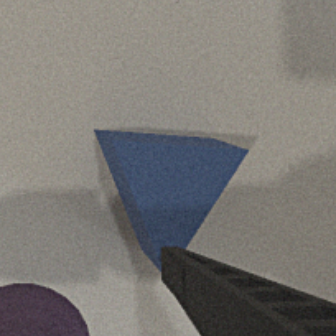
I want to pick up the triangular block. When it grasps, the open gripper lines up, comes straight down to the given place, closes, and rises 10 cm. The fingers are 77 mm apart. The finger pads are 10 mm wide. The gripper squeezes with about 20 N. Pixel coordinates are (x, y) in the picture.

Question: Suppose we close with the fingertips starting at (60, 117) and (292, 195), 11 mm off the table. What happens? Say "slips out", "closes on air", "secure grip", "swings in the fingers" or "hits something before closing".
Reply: secure grip
